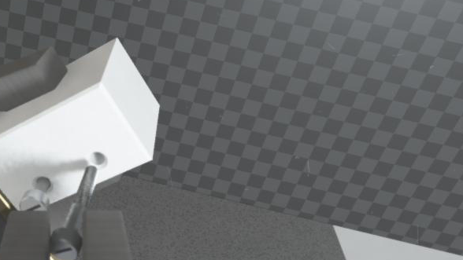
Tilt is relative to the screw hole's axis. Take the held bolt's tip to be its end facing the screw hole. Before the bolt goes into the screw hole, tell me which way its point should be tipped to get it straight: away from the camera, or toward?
Away

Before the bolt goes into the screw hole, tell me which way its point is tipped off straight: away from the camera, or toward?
Toward

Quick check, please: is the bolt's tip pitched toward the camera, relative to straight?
Yes

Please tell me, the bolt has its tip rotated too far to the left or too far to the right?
Too far to the right.

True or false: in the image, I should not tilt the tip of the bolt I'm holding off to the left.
False

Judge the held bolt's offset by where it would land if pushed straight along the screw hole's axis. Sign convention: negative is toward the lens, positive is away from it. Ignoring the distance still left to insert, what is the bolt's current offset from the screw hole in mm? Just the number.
1
